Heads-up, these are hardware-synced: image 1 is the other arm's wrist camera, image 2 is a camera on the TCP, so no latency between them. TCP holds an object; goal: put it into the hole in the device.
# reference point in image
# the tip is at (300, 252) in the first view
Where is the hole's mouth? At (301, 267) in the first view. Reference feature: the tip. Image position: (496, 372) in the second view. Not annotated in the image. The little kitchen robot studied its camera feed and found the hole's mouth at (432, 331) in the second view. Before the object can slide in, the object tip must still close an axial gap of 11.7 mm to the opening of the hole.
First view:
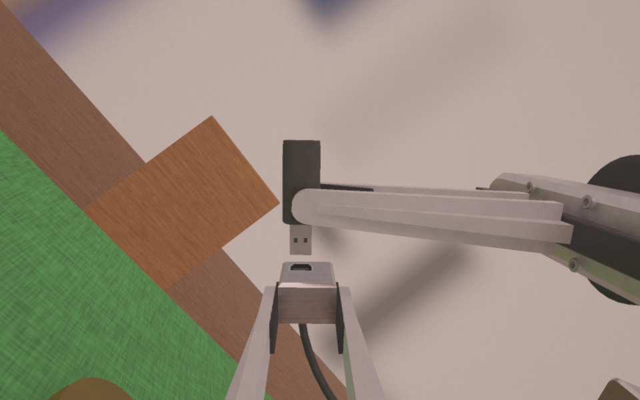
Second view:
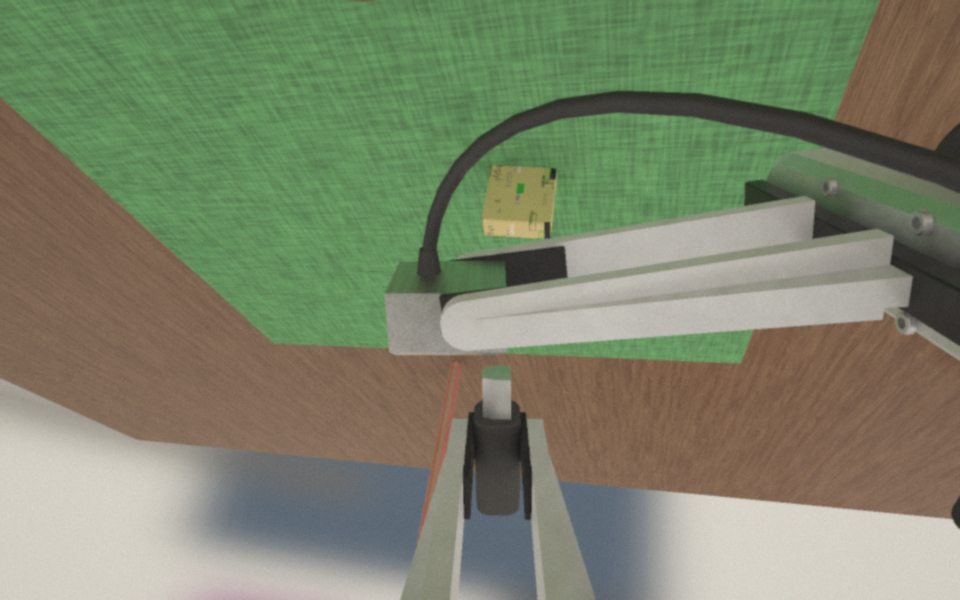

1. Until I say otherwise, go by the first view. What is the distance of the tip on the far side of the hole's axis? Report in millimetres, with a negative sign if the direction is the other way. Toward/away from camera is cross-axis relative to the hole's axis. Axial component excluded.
-16.3

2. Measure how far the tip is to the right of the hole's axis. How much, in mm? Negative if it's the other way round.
-0.2

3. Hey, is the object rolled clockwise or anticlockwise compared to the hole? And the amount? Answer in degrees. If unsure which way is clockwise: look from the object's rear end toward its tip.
0°

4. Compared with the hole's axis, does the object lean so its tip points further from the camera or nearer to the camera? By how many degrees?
0°

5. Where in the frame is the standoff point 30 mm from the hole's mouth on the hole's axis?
(301, 197)

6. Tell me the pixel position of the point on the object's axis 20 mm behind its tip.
(301, 199)

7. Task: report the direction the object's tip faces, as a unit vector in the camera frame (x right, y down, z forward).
[-0.02, 0.98, 0.18]

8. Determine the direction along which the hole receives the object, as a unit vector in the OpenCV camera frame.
[-0.02, 0.98, 0.17]

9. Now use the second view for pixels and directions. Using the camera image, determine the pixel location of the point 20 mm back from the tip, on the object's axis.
(497, 436)

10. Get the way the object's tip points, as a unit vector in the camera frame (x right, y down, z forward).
[-0.02, -0.92, -0.38]

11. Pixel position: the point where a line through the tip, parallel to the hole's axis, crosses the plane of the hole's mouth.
(496, 331)

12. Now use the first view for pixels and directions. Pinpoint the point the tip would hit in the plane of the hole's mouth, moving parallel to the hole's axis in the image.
(300, 281)

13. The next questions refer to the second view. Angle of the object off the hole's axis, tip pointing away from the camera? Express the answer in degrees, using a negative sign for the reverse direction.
0

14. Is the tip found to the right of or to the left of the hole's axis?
Right

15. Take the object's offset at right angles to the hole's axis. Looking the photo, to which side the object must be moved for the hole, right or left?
Left

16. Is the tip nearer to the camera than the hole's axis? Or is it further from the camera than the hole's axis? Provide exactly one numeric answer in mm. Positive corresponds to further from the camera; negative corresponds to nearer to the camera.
-1.1

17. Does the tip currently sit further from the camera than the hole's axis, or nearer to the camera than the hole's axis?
Nearer
